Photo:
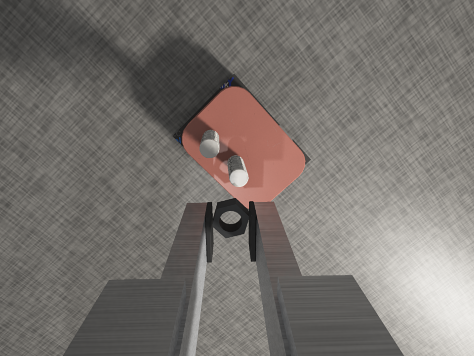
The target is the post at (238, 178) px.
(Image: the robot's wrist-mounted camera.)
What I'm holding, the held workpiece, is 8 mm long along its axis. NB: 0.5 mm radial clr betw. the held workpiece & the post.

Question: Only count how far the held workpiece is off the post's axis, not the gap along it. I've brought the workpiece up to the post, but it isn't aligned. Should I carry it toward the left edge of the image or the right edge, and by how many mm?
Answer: The right edge, 6.9 mm

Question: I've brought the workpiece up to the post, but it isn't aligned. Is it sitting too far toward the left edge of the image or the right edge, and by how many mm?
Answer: The left edge, 6.9 mm

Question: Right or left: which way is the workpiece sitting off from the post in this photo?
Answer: left

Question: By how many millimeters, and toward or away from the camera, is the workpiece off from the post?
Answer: 15.8 mm away from the camera.

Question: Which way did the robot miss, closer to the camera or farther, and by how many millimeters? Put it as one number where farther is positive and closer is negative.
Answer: +15.8 mm
